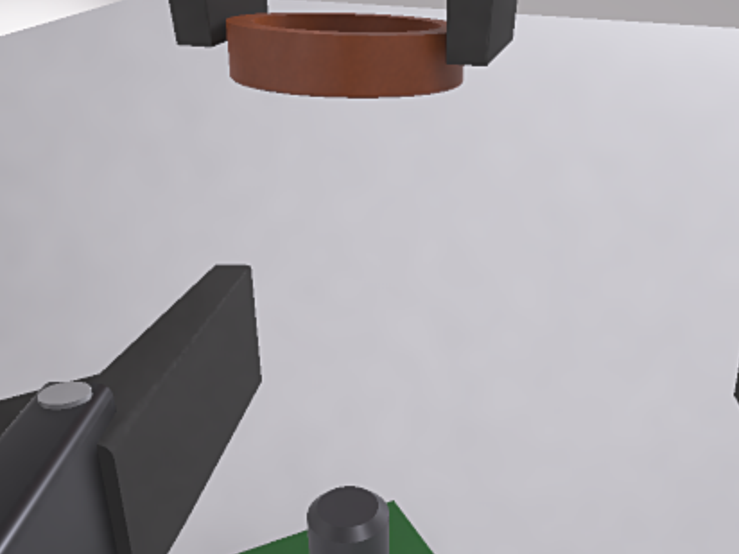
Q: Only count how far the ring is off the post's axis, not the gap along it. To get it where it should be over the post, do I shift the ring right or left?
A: left
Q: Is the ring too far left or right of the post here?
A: right
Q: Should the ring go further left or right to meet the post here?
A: left
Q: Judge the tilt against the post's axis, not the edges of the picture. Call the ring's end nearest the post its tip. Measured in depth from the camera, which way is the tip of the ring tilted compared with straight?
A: Toward the camera
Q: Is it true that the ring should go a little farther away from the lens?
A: No
